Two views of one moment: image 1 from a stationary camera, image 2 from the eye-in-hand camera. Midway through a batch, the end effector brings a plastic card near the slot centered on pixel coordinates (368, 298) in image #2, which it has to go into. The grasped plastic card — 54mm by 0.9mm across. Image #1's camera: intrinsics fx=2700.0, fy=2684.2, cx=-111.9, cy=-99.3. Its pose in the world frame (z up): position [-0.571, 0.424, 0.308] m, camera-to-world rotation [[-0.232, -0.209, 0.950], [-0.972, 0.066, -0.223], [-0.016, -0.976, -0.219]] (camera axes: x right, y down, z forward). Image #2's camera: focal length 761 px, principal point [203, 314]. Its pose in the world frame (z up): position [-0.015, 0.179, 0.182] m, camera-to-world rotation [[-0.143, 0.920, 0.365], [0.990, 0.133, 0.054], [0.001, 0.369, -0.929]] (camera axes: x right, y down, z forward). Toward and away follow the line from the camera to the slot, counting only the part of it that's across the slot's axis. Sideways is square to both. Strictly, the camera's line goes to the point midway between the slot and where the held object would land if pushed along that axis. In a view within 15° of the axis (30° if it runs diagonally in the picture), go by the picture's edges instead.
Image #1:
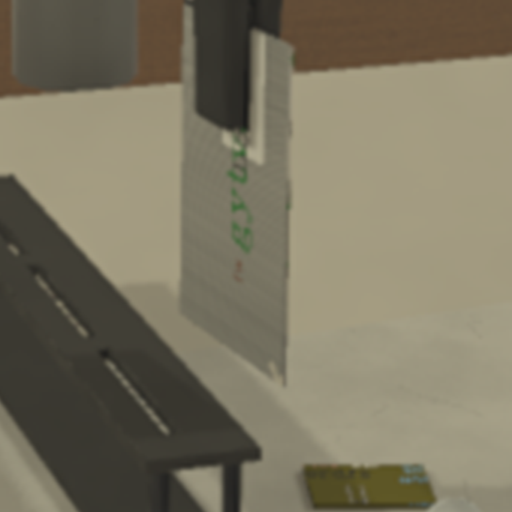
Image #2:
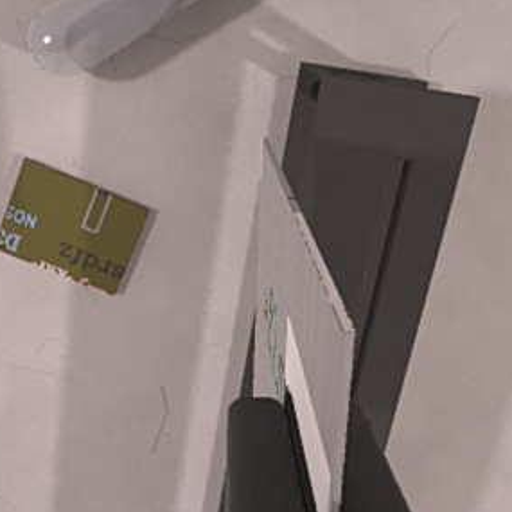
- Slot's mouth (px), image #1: [136, 388]
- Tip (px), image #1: [230, 349]
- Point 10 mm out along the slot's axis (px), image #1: [137, 351]
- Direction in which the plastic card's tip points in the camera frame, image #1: [0.01, 0.98, 0.21]
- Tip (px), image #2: [259, 283]
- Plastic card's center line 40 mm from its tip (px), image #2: [277, 380]
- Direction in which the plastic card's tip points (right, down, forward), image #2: [0.01, -0.37, 0.93]
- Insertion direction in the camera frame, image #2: [0.00, -0.37, 0.93]
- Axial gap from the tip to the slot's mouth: 9.3 mm
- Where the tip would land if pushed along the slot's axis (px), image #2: [255, 267]
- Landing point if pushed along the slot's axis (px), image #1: [230, 383]

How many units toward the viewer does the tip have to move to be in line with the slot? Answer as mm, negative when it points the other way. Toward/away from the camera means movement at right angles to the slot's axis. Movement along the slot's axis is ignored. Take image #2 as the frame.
-15.3

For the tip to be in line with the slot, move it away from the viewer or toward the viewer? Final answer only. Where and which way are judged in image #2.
Away

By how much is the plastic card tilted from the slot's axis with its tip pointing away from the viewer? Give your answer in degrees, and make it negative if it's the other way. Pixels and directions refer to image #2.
0

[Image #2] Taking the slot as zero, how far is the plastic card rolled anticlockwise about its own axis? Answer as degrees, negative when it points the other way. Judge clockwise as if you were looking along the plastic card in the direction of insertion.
+8

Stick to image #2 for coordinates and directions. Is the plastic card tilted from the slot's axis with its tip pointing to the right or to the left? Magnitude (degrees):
0°

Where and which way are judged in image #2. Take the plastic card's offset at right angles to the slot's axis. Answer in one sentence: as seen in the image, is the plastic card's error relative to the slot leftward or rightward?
Its error is leftward.
